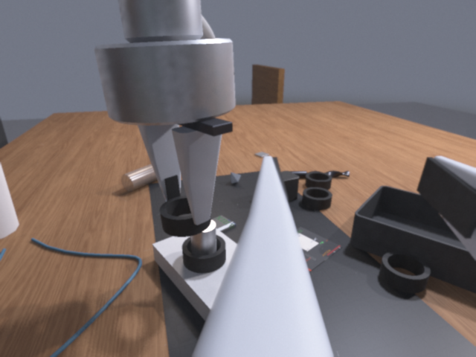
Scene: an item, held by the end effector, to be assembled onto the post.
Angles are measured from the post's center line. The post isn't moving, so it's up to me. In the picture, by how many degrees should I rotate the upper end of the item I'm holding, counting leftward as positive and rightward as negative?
-3°
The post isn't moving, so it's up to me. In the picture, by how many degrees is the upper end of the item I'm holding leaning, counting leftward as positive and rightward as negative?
3°
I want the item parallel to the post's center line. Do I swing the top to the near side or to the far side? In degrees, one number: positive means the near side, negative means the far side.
0
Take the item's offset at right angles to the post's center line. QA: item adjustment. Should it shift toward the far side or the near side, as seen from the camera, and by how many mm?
Far side, 13.2 mm
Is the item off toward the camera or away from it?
toward
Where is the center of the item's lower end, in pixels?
(187, 223)
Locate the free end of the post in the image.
(203, 225)
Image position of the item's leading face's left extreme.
(162, 226)
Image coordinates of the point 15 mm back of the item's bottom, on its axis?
(184, 207)
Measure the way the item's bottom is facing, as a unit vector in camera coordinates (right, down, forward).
[0.05, 0.91, 0.40]
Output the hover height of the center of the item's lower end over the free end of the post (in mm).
10.7 mm
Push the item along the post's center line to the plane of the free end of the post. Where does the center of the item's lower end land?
(187, 234)
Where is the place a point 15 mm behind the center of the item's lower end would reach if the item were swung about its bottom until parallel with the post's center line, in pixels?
(185, 206)
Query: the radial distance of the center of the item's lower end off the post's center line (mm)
18.5 mm
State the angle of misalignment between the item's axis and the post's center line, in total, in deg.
3 deg
